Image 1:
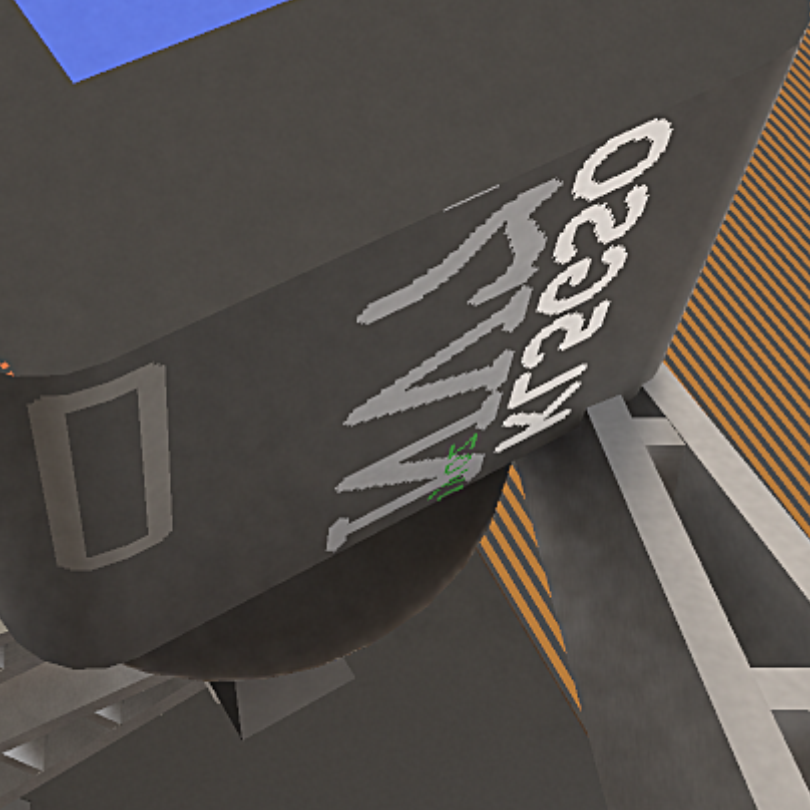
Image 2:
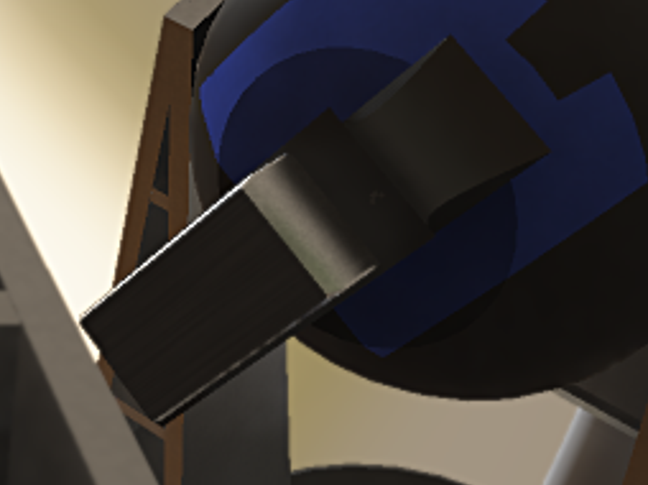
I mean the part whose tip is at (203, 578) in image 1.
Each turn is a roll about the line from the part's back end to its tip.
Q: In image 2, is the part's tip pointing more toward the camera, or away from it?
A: toward

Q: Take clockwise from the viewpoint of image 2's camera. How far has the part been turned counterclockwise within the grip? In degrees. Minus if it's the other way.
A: -29

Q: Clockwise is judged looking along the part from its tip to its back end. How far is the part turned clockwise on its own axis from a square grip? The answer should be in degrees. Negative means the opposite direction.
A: 29

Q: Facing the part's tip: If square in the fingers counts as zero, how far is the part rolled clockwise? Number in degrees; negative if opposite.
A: 29
